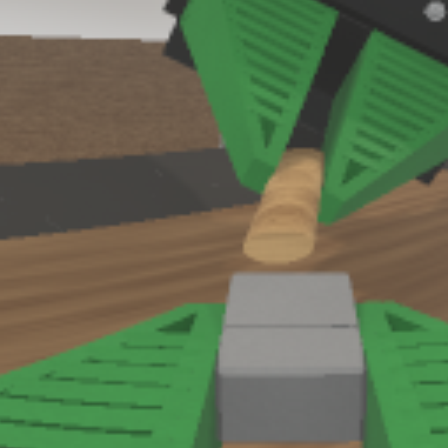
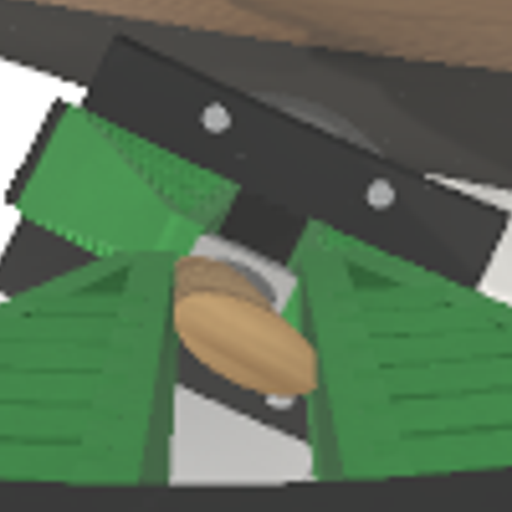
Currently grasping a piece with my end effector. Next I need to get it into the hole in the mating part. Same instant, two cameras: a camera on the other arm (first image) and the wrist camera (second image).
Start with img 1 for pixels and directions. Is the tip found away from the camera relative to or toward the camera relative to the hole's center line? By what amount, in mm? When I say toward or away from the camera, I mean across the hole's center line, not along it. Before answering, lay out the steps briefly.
Tip at (278, 246), hole at (290, 306)
Gap along the axis ≈ 23.0 mm
Pushed straight in, it lands at (276, 311)
Its miss has a component of 5.3 px away from the camera
Scale that way ≈ 7.4 px/mm
Offset = 5.3 / 7.4 = 0.7 mm
So: 0.7 mm away

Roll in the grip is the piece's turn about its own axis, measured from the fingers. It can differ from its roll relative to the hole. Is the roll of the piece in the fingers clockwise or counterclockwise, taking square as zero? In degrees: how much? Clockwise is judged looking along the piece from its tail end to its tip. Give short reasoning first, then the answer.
Across its tip, its midline runs from (243, 248) to (313, 244)
Square in the fingers, that would run from (247, 231) to (309, 262)
So it's rolled about 32° clockwise
So: 32° clockwise

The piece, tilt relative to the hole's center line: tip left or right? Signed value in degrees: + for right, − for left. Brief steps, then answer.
Tip at (278, 246)
50 mm back along its center line: (298, 168)
If it were straight, that would be at (281, 162)
The difference has a component of 17.4 px right
At about 4.9 px/mm, that's 17.4 / 4.9 = 3.6 mm
Its tail end leans asin(3.6 / 50) = 4° that way, so its tip points left
So: -4

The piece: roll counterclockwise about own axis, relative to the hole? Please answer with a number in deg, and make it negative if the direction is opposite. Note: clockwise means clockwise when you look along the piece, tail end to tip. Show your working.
Across its tip, its midline runs from (243, 248) to (313, 244)
Matched to the hole, that would run from (243, 245) to (313, 247)
So it's rolled about 4° clockwise
So: -4

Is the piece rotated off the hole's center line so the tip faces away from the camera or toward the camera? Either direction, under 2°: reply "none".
none

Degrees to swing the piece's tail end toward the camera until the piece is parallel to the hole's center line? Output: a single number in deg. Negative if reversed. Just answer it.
+1

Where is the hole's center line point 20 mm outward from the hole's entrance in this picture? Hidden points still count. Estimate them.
(290, 249)

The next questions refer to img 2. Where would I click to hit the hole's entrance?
(234, 285)

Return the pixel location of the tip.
(217, 285)

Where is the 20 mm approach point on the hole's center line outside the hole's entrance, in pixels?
(229, 295)

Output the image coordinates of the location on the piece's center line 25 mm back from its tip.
(226, 303)

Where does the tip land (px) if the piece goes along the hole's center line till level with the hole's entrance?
(224, 275)
